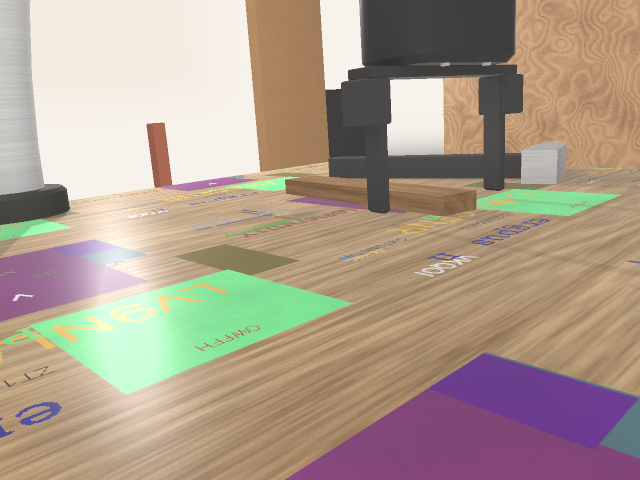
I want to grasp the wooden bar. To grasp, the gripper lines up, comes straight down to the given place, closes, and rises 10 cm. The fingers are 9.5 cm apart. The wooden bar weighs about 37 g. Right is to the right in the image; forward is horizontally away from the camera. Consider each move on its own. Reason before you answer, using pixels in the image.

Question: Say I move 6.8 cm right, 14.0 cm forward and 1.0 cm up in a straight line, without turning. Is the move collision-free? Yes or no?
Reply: Path of the gripper's tip: (440, 200) to (485, 159)
Height above the table: 0.6 cm to 1.6 cm
After 3.6 cm, a finger hits the wooden bar at (394, 190).
Answer: No

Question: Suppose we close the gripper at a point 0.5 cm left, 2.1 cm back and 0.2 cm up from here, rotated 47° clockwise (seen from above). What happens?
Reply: Open fingertips: (360, 204) and (525, 200)
Their height above the table: 0.8 cm
Way in: clear.
The fingers overlap it by 0.4 cm from their tips.
They meet a corner or a slope.
That's too steep for friction to hold.
Answer: It slips out as the fingers close.

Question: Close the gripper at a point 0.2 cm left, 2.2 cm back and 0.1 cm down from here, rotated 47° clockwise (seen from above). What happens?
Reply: Open fingertips: (364, 209) and (530, 205)
Their height above the table: 0.5 cm
Way in: clear.
The fingers overlap it by 0.7 cm from their tips.
They meet a corner or a slope.
That's too steep for friction to hold.
Answer: It slips out as the fingers close.

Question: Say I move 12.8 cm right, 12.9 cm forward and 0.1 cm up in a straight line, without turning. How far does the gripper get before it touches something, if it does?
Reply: Path of the gripper's tip: (440, 200) to (559, 166)
Height above the table: 0.6 cm to 0.7 cm
After 3.1 cm, a finger hits the wooden bar at (406, 192).
Answer: About 3.1 cm

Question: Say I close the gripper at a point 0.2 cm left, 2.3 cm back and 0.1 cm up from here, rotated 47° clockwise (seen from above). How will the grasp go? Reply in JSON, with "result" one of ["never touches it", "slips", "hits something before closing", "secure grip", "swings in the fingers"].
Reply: Open fingertips: (365, 206) and (531, 202)
Their height above the table: 0.7 cm
Way in: clear.
The fingers overlap it by 0.5 cm from their tips.
They meet a corner or a slope.
That's too steep for friction to hold.
Answer: {"result": "slips"}

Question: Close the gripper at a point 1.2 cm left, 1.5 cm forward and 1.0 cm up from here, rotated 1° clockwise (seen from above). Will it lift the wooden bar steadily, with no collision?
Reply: Open fingertips: (358, 192) and (468, 174)
Their height above the table: 1.6 cm
Way in: clear.
Between the pads: nothing. They close 0.4 cm short of it.
Answer: No.

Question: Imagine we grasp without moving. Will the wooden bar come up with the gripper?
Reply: Open fingertips: (382, 211) and (491, 190)
Their height above the table: 0.6 cm
Way in: clear.
The fingers overlap it by 0.6 cm from their tips.
Width at the pads: 2.9 cm
Once gripped, the pads press on it head-on.
Weight: about 37 g
Center of mass: (366, 192), 7.0 cm horizontally from the middle of where it's gripped
The pads can hold that.
Answer: Yes

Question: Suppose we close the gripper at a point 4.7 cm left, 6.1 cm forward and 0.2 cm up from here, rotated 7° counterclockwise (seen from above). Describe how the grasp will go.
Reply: Open fingertips: (310, 198) and (402, 180)
Their height above the table: 0.8 cm
Way in: clear.
The fingers overlap it by 0.4 cm from their tips.
Width at the pads: 3.0 cm
Once gripped, the pads press on it about 5° from head-on.
Weight: about 37 g
Center of mass: (366, 192), 0.8 cm horizontally from the middle of where it's gripped
The pads can hold that.
Answer: It's held firmly, and lifts cleanly.
